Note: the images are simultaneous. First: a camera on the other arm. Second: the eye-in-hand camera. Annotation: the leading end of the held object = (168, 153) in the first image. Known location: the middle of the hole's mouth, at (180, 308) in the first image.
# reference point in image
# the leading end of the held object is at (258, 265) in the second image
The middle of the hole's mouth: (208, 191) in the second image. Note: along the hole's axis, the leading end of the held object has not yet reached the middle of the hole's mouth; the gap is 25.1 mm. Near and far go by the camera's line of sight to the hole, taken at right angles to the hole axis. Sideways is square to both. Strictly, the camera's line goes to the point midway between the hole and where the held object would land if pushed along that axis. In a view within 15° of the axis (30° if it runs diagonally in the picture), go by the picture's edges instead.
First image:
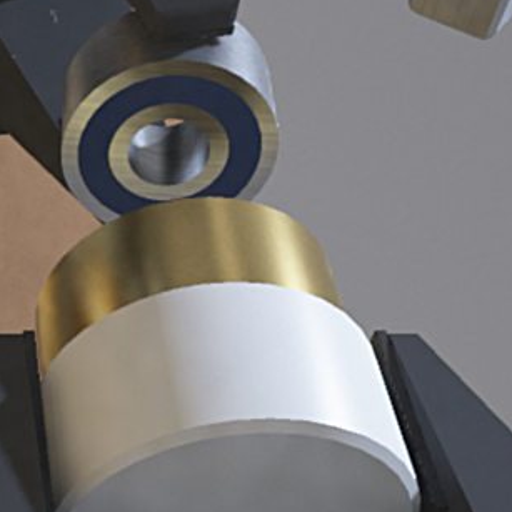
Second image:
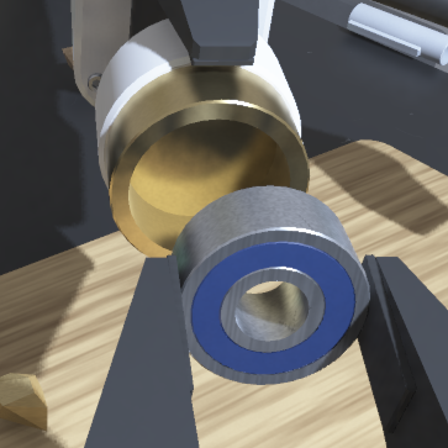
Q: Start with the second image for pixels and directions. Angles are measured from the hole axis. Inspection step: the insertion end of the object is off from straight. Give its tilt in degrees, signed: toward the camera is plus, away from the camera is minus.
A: -6.4°
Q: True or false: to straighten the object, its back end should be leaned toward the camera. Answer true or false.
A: false
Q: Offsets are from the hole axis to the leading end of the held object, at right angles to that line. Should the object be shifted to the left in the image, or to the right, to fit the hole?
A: It should be shifted to the left.
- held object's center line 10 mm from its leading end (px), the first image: (165, 111)
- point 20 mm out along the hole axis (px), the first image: (159, 205)
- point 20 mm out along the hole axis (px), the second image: (222, 253)
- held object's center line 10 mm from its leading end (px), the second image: (267, 297)
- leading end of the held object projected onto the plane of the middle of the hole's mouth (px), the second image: (235, 186)
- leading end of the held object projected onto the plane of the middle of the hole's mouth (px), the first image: (197, 279)
